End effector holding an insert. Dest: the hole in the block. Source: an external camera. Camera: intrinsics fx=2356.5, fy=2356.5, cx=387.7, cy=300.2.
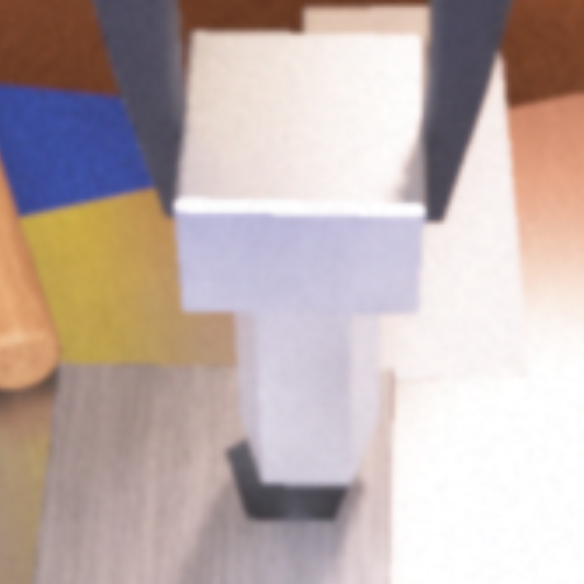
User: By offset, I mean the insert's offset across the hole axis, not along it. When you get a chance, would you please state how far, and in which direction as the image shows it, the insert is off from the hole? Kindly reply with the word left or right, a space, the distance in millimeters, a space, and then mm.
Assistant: right 4 mm

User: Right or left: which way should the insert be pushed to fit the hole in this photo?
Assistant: It should be pushed to the left.

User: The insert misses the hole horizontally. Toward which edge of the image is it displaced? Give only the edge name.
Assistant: right
